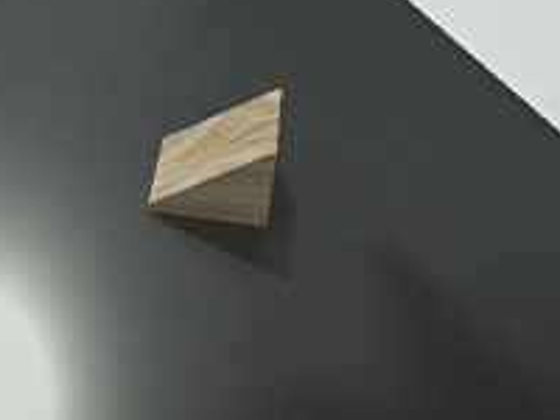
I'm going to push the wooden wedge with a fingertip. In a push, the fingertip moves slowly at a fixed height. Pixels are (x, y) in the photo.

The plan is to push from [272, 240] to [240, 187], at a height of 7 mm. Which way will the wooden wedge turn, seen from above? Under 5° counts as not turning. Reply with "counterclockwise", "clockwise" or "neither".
neither

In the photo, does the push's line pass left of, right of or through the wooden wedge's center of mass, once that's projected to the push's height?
Through it

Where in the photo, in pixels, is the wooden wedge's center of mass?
[230, 161]
